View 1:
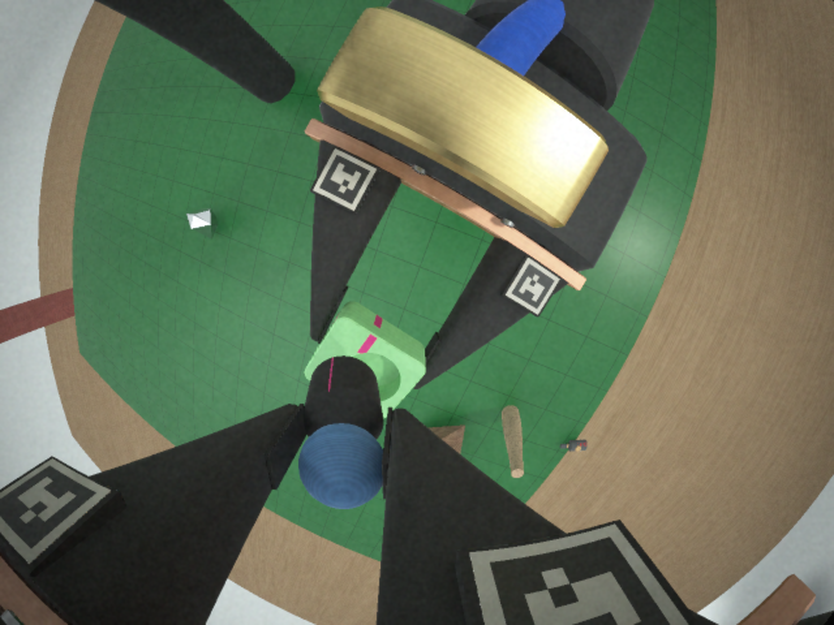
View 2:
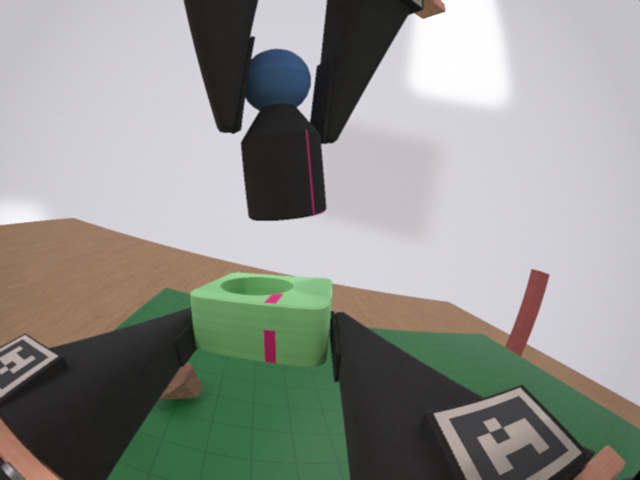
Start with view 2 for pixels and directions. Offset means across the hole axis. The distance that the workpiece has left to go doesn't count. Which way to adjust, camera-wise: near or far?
Far.

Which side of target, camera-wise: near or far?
Near.

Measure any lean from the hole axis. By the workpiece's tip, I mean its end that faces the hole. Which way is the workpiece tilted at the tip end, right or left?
Right

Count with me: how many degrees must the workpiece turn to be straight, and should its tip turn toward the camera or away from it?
10 degrees, toward the camera.

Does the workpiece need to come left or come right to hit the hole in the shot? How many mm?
Left, 8.3 mm

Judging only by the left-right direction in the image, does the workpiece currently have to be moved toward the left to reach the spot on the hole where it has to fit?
Yes
